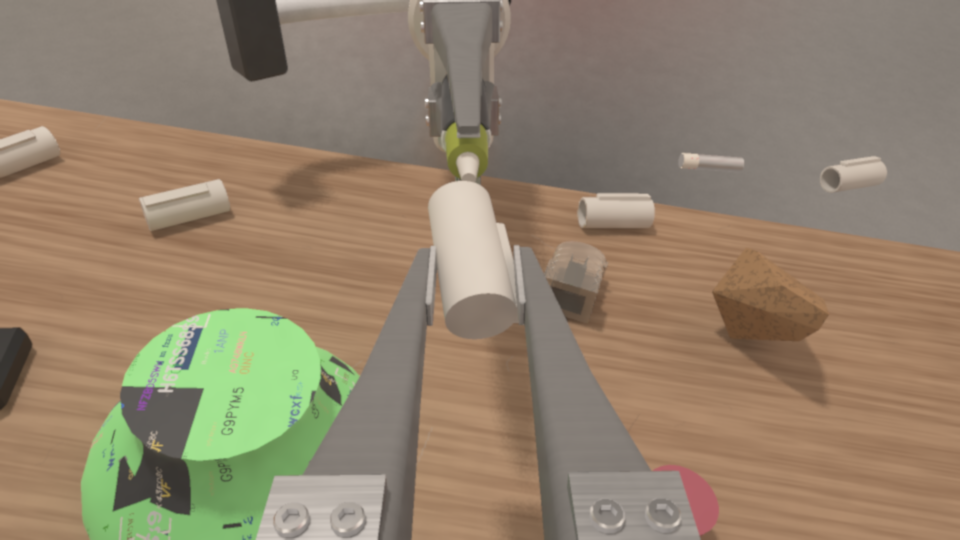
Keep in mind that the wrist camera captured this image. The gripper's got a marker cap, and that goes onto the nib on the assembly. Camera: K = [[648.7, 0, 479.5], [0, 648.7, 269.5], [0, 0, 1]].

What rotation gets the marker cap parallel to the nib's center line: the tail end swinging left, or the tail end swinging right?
Left
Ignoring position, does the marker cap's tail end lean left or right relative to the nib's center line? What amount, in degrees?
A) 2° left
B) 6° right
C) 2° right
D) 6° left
B
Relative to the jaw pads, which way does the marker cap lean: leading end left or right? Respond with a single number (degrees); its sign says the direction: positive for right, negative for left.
-8
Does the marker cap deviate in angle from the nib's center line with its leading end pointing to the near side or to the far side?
Near side
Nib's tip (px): (468, 179)
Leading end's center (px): (459, 204)
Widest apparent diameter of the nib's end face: 14 px
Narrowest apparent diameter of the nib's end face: 12 px
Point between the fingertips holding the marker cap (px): (475, 256)
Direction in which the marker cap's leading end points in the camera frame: [-0.15, -0.73, 0.66]
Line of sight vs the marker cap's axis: 43°
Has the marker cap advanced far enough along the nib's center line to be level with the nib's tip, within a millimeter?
No
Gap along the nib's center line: 13.2 mm
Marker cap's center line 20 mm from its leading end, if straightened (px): (460, 244)
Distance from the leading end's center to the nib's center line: 3.3 mm
